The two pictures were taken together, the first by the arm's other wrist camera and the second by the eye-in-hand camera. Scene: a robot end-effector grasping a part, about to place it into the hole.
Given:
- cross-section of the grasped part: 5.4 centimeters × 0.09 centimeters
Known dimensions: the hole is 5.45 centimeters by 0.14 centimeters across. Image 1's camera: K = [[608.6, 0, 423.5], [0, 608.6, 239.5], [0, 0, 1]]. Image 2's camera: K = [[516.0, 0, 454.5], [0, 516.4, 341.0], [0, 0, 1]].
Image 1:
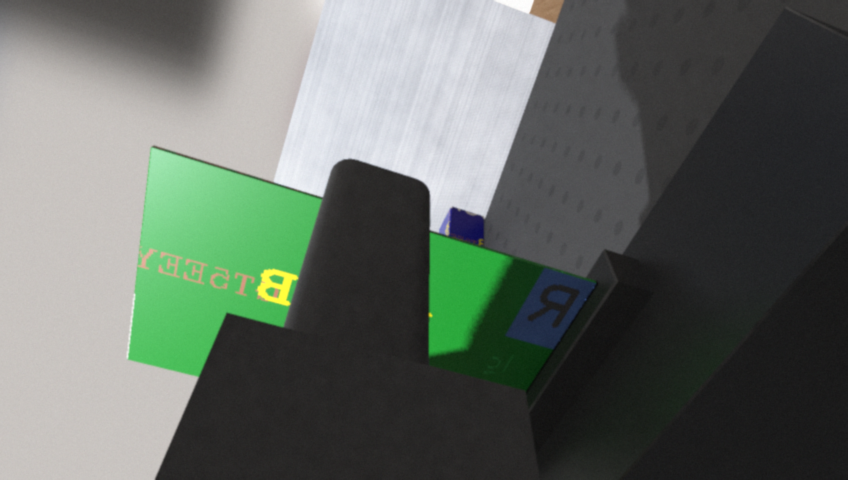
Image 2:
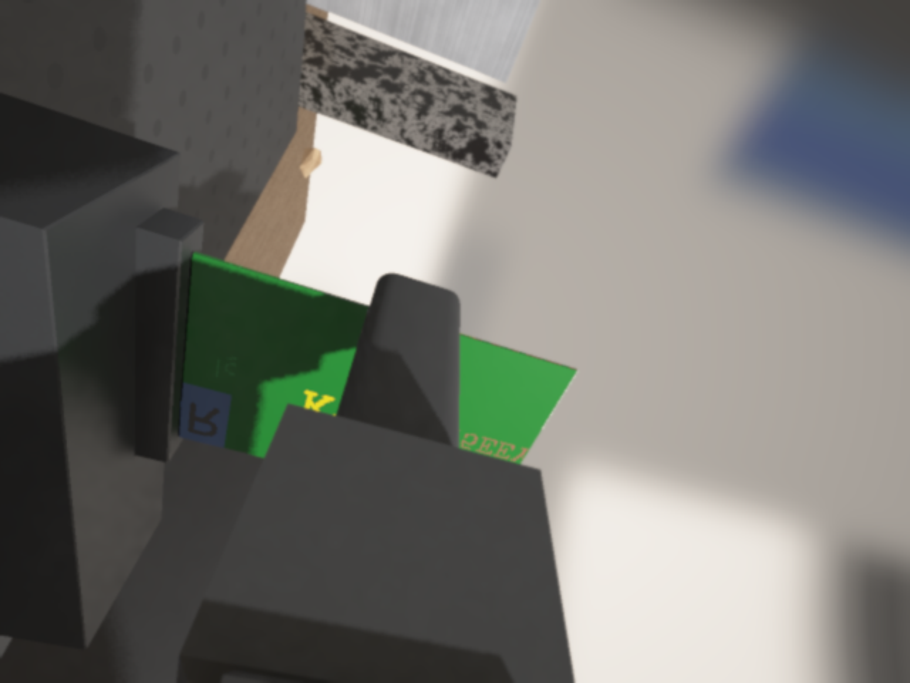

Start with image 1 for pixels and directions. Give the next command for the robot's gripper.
It's lined up and straight, so push it straight in.
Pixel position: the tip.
(537, 373)
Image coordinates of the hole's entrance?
(538, 373)
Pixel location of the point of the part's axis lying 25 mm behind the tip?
(430, 344)
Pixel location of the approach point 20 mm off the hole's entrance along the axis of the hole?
(453, 350)
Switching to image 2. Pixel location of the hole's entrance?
(184, 354)
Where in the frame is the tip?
(185, 355)
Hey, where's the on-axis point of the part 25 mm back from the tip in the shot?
(294, 384)
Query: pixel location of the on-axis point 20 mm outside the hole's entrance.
(272, 378)
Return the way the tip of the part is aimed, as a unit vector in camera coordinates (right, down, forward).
[-0.94, -0.29, -0.18]
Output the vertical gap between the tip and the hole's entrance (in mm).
0.2
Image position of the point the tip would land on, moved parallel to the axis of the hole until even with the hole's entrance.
(184, 354)
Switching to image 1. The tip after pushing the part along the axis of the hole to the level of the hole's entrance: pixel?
(538, 373)
